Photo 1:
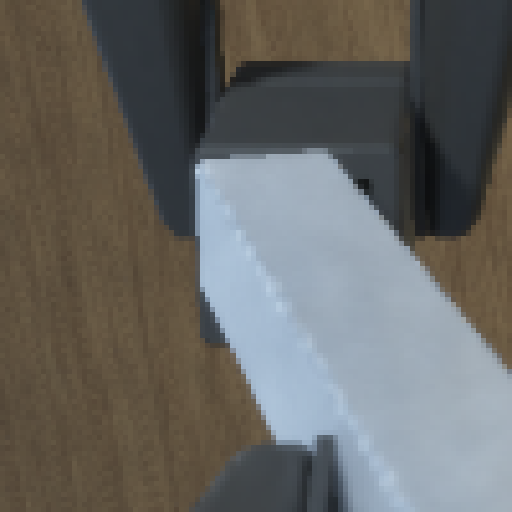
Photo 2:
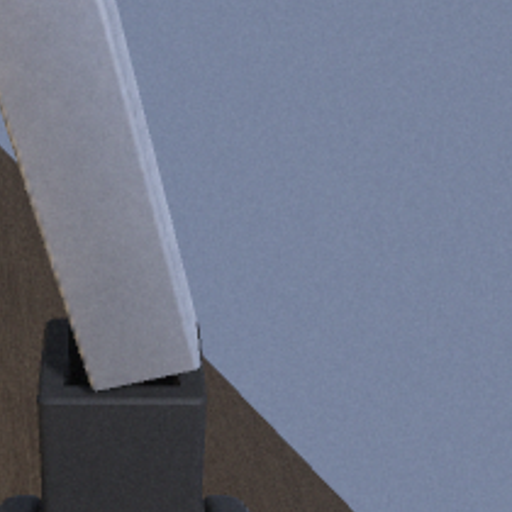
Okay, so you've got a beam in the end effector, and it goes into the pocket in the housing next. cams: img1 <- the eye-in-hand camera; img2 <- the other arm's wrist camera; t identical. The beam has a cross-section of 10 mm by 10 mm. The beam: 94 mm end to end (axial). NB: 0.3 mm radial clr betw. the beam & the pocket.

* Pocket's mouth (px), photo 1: [299, 248]
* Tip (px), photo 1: [266, 222]
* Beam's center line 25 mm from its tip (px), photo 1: [331, 322]
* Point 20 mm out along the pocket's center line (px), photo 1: [275, 334]
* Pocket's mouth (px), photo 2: [121, 356]
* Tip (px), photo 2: [144, 350]
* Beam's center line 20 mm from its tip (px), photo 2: [86, 149]
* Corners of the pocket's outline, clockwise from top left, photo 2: [68, 327], [175, 327], [180, 386], [63, 386]
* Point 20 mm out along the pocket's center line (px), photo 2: [121, 155]
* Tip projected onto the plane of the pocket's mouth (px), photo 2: [144, 371]
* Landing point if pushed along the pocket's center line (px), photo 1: [269, 214]
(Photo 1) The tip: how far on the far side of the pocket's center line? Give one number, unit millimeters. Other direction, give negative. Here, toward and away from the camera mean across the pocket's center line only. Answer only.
-1.9
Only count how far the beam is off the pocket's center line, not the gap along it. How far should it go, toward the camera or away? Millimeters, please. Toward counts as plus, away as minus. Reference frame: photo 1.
-1.9 mm
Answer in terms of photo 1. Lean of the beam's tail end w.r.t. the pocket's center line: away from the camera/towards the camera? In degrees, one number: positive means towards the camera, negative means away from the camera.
5.1
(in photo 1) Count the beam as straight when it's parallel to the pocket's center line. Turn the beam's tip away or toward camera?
toward
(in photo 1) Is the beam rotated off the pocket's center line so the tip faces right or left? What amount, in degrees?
13.5° left
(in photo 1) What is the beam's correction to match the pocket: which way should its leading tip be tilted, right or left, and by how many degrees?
Right, 13.5 degrees
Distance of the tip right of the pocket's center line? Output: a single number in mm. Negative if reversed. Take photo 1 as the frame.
-2.8
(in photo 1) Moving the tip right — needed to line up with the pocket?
Yes
